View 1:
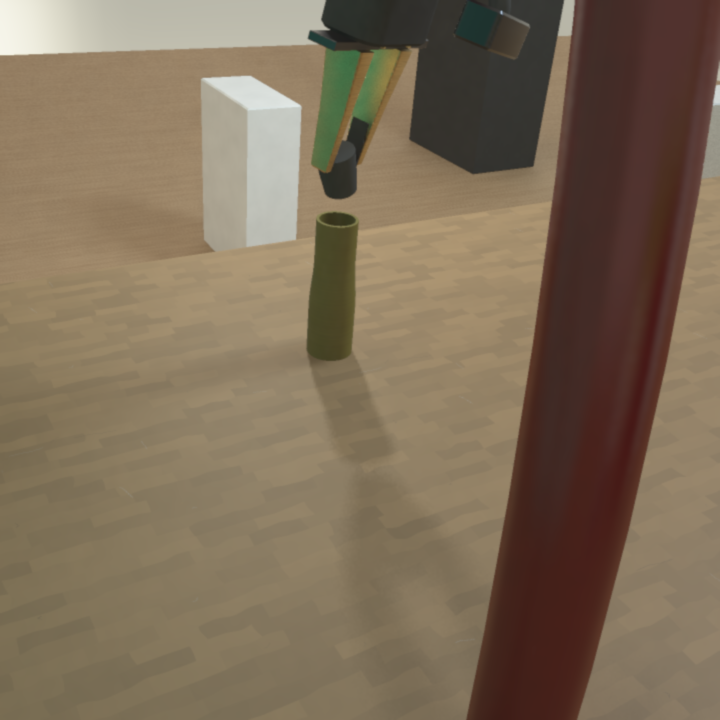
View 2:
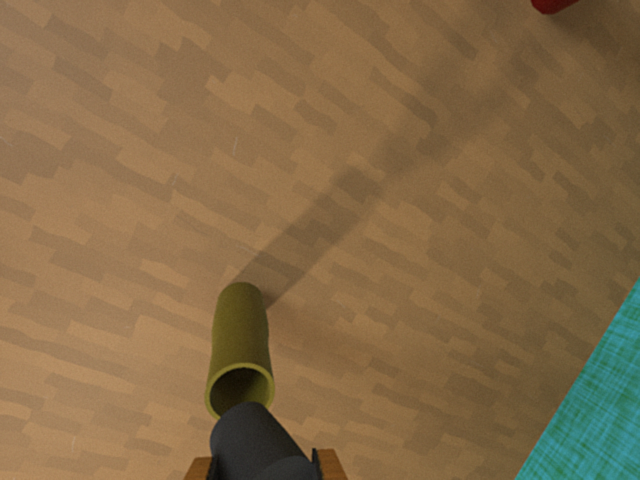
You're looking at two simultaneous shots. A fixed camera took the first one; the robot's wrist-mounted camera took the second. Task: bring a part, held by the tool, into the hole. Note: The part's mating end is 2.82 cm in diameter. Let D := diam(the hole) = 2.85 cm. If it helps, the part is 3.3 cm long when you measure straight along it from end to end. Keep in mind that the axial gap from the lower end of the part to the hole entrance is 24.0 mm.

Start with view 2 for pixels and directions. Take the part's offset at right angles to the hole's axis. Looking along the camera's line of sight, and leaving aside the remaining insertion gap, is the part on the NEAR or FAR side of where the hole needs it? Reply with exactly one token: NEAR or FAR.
NEAR

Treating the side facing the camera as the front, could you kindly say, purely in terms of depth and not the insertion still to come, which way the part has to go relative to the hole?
Toward the back
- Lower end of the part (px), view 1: (340, 189)
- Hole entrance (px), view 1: (337, 219)
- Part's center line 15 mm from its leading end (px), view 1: (338, 172)
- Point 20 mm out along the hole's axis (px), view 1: (339, 194)
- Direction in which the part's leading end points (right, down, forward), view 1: [0.11, 0.67, 0.73]
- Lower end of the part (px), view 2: (240, 430)
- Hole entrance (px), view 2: (240, 394)
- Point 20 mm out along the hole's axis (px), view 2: (240, 425)
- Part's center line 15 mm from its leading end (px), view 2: (254, 458)
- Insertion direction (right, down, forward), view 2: [-0.24, -0.18, 0.95]
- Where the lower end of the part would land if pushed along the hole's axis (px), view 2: (240, 392)
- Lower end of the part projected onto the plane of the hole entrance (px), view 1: (338, 219)
